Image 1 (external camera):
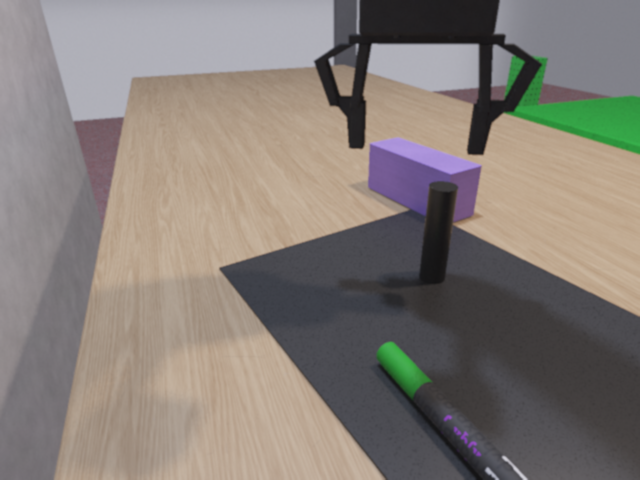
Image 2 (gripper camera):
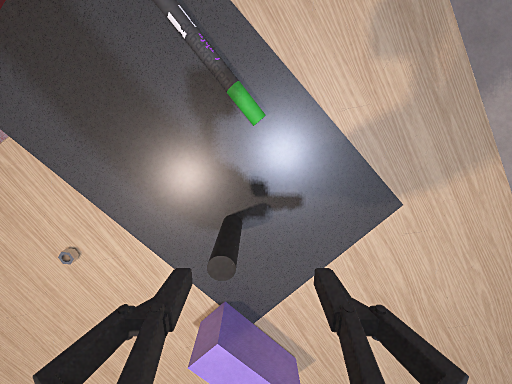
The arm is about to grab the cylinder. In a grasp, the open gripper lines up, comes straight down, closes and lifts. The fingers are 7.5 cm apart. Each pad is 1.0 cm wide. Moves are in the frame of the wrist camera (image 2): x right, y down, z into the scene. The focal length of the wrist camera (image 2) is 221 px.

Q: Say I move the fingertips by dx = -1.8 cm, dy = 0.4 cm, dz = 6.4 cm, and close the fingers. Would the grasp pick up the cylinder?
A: Yes
